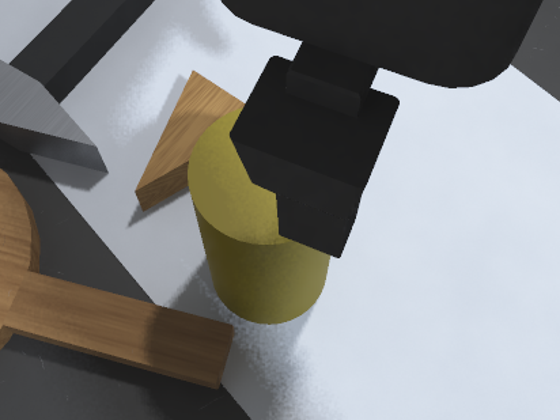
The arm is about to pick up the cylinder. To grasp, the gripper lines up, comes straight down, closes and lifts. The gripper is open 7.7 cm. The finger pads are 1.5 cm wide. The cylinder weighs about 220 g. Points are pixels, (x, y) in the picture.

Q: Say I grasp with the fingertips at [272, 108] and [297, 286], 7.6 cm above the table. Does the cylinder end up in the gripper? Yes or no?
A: Yes
